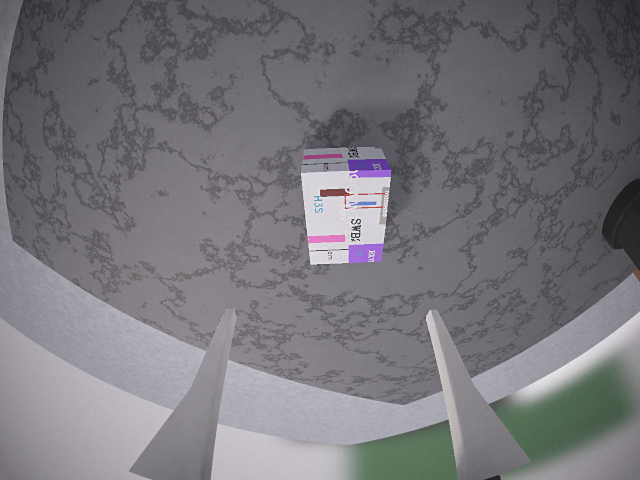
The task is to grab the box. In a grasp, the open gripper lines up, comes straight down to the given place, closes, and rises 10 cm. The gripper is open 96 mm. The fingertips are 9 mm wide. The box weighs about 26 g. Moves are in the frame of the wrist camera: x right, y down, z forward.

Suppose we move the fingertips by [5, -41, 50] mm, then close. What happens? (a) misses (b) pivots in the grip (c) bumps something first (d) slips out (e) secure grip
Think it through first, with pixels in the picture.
Open fingertips: [263, 230] and [408, 233]
Their height above the table: 24 mm
Way in: clear.
The fingers overlap it by 8 mm from their tips.
Width at the pads: 47 mm
Once gripped, the pads press on it head-on.
Weight: about 26 g
Center of mass: [344, 207], 14 mm horizontally from the middle of where it's gripped
The pads can hold that.
Answer: e
